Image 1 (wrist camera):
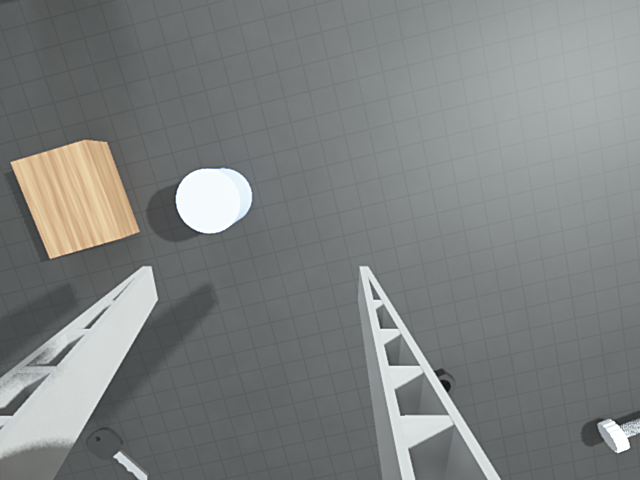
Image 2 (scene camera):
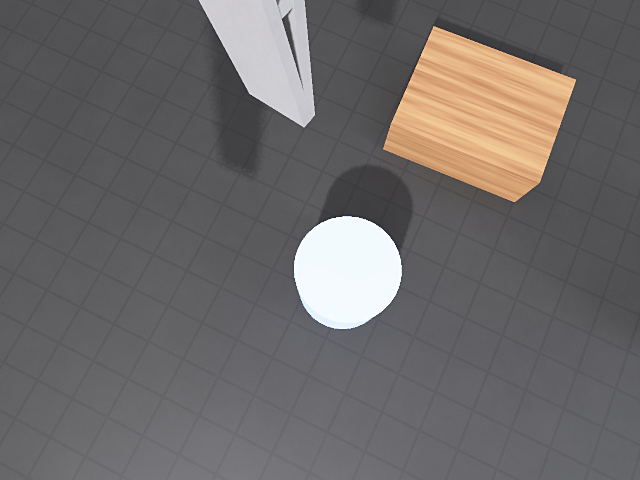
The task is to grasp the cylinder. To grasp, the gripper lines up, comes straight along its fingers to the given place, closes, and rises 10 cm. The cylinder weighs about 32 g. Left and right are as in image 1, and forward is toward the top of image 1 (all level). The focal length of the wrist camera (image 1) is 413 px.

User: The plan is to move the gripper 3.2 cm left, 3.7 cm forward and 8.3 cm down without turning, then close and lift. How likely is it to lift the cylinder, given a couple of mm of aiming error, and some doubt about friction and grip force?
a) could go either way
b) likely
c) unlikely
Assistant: b

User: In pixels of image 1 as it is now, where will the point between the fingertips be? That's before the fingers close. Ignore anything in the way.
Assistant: [220, 180]
